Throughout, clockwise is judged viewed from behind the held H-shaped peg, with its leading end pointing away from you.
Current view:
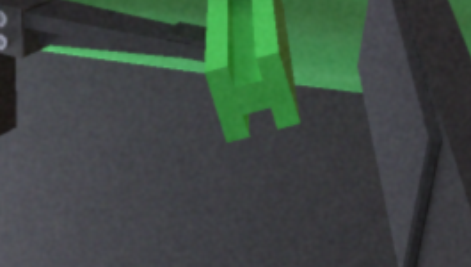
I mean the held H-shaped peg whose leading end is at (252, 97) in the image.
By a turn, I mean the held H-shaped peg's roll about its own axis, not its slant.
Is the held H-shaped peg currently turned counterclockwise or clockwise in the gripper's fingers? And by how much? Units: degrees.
17 deg clockwise
